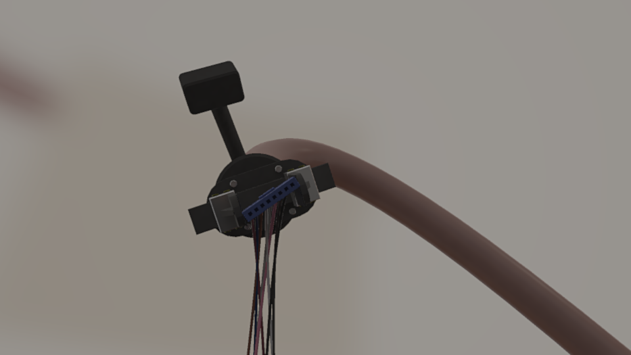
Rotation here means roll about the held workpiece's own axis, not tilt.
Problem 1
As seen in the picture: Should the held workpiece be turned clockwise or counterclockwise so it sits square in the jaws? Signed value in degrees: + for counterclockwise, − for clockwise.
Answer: -16
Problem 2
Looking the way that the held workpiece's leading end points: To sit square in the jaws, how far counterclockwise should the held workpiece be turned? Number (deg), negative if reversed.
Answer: 16
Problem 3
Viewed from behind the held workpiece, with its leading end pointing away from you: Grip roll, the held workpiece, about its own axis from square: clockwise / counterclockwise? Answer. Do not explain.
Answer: Clockwise
